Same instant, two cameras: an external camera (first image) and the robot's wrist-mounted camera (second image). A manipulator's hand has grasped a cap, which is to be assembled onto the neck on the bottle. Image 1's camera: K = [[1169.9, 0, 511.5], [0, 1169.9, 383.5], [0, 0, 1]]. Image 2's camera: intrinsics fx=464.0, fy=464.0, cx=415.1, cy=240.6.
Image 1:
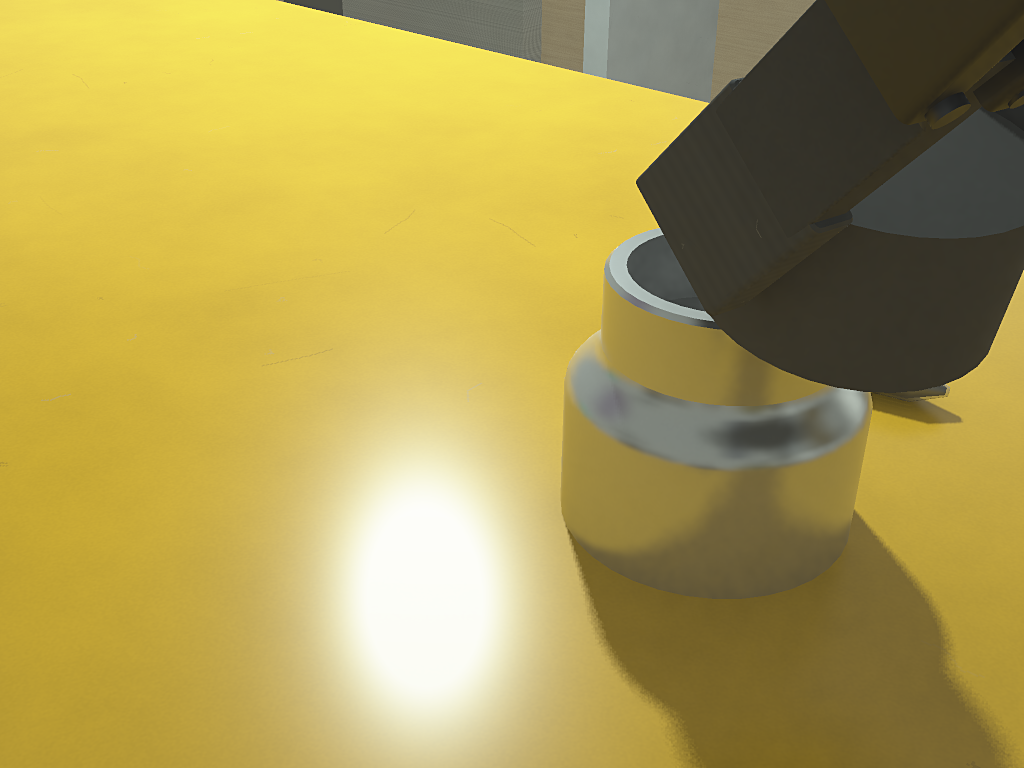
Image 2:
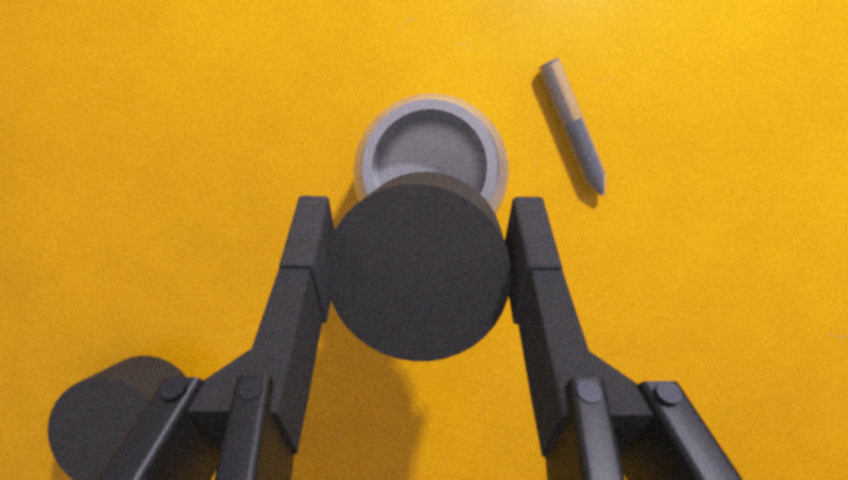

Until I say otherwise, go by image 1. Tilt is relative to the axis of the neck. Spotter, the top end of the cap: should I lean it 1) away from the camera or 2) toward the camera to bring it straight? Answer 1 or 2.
1
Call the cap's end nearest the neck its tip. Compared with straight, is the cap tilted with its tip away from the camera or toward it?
It's tilted with its tip away from the camera.
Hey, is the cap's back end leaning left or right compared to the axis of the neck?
Right
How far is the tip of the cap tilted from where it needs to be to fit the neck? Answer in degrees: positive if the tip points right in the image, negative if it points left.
-6°
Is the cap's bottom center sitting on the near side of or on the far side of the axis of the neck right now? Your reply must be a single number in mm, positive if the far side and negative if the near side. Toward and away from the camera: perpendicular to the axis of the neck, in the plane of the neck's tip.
-17.5
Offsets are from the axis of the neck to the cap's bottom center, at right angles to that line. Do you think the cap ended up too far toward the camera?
Yes
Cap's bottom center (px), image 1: (842, 296)
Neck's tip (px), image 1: (728, 268)
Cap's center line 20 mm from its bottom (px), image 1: (872, 198)
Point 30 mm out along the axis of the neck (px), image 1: (745, 116)
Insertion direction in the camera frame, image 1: [-0.01, 0.86, 0.51]
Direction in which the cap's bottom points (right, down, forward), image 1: [-0.06, 0.75, 0.65]
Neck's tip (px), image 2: (429, 167)
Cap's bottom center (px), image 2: (425, 248)
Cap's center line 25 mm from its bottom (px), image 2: (417, 272)
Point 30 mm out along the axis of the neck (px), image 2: (427, 158)
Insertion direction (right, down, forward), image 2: [0.05, -0.08, 1.00]
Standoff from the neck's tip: 5.0 mm
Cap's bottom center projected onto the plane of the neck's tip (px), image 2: (426, 247)
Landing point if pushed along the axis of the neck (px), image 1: (838, 322)
